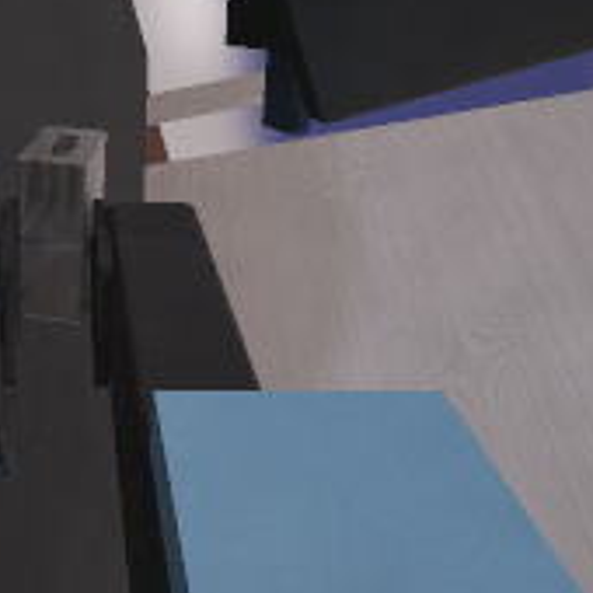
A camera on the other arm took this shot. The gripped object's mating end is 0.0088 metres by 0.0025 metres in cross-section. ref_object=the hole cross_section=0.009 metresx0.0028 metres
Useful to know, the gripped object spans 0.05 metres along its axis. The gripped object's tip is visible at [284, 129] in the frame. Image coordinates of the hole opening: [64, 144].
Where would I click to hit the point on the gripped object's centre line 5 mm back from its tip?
[287, 89]

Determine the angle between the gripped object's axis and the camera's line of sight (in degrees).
81.3

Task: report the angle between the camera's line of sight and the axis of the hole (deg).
71.7

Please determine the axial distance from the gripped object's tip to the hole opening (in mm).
4.7

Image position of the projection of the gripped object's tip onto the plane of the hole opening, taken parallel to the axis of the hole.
[279, 164]

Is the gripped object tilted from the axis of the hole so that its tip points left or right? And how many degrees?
2.6 degrees right

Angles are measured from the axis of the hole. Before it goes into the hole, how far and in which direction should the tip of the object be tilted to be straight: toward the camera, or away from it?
7.9° away from the camera

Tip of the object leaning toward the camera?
Yes

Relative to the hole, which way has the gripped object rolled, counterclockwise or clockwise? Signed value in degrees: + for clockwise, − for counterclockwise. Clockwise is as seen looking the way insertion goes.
-26.3

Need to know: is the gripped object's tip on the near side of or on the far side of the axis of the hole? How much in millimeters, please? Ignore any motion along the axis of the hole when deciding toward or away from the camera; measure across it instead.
2.2 mm to the near side
